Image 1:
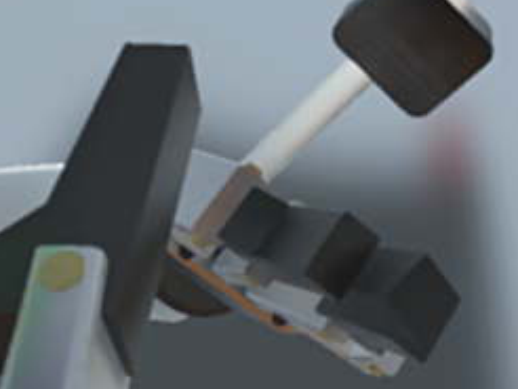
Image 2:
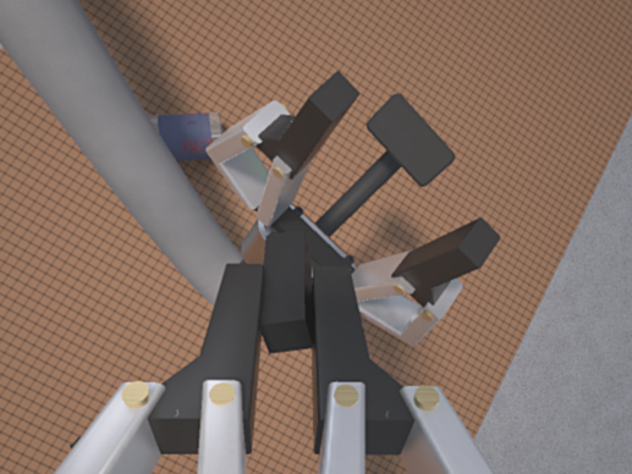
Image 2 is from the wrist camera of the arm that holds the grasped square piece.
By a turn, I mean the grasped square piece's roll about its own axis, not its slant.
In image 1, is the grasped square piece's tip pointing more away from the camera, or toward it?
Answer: toward
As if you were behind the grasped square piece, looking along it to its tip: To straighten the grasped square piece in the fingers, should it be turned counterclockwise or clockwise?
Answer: clockwise
